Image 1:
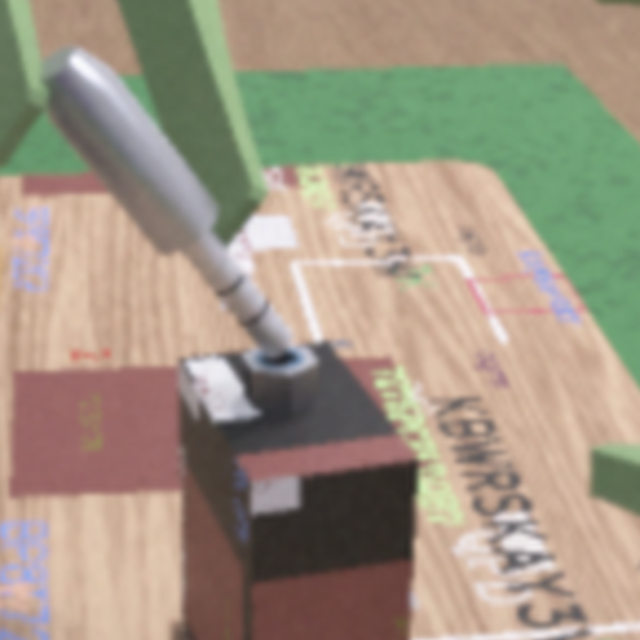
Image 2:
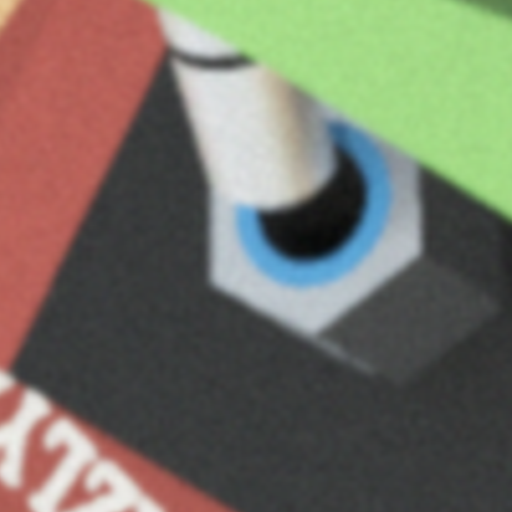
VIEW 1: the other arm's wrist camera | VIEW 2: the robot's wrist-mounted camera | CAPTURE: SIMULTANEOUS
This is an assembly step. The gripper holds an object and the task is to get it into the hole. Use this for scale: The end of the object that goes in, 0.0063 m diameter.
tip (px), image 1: [280, 347]
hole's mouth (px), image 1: [279, 358]
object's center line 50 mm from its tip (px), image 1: [118, 142]
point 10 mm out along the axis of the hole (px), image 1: [280, 306]
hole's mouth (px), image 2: [312, 202]
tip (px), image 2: [276, 181]
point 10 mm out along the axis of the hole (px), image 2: [197, 129]
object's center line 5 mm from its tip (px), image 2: [251, 100]
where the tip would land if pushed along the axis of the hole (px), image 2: [303, 199]
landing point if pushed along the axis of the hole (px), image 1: [280, 359]
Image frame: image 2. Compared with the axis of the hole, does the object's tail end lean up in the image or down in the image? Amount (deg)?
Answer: up, 34 degrees
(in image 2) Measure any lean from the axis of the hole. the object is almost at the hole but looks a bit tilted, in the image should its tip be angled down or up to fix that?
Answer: its tip should be angled up.
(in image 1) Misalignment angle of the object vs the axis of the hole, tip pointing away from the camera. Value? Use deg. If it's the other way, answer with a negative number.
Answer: 13
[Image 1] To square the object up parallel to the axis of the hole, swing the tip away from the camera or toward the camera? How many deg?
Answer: toward, 13 degrees
